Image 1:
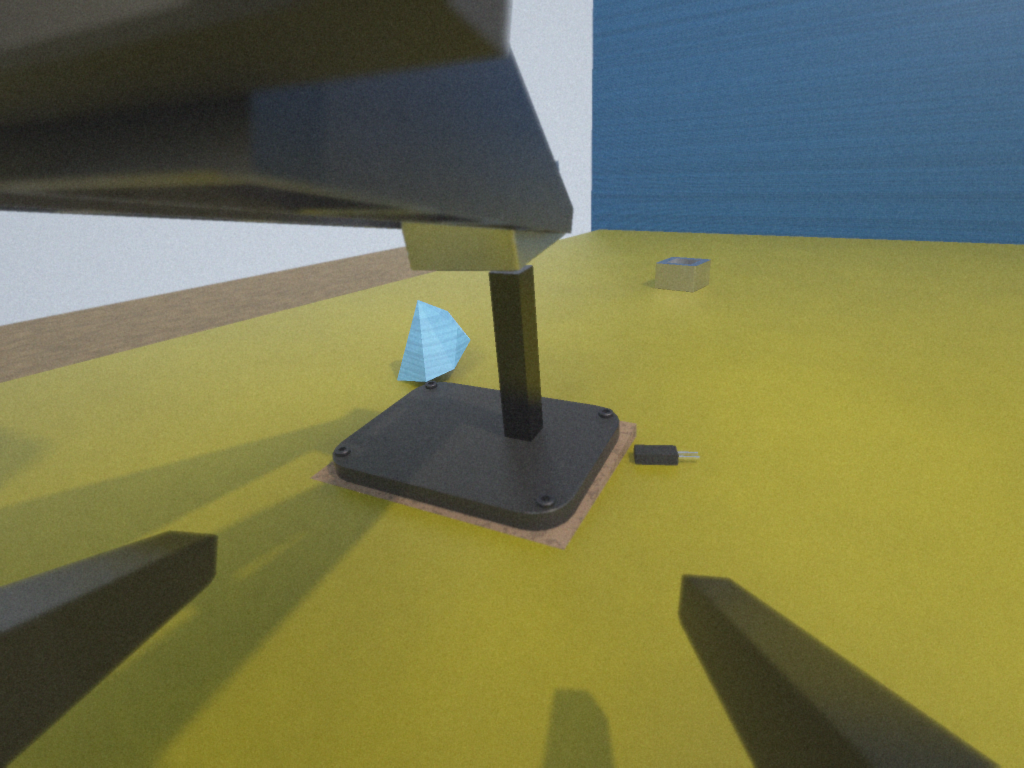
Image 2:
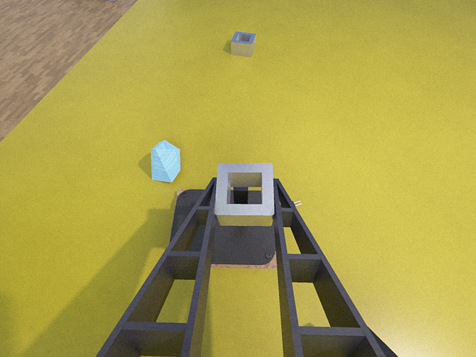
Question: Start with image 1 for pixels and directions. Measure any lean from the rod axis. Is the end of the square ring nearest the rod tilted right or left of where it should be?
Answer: right
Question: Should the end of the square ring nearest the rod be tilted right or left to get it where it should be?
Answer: left
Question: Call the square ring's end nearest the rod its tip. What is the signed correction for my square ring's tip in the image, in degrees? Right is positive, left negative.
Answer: -4°
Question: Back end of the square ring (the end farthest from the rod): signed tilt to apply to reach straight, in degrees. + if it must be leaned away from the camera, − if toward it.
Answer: 2°
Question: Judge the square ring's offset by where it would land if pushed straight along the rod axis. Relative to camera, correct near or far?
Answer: Far
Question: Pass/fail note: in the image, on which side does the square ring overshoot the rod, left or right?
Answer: Left
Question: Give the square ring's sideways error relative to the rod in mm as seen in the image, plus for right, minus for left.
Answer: -4.7 mm
